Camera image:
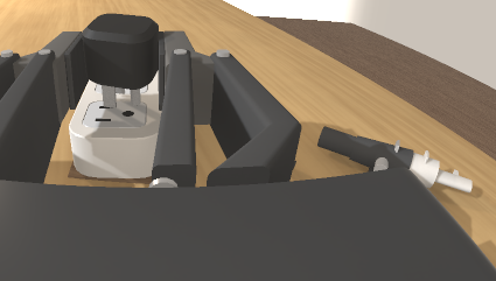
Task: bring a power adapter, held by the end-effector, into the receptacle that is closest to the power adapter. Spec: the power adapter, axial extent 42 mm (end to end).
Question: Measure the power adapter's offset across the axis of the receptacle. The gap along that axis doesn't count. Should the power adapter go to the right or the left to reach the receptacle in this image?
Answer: The left
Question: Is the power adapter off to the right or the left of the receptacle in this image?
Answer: The right
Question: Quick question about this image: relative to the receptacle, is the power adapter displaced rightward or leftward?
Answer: It's displaced rightward.
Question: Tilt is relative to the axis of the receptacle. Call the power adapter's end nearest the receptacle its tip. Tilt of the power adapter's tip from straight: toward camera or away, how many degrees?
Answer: Away, 9.2°
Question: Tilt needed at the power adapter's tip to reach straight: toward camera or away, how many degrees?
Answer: Toward, 9.2°
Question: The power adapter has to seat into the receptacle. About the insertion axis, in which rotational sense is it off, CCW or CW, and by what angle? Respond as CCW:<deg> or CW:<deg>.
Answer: CW:14.6
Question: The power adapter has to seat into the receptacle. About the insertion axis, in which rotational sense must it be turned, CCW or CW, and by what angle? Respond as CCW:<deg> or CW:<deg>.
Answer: CCW:14.6
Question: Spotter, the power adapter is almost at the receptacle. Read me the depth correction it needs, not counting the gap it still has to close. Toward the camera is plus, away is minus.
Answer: +10 mm
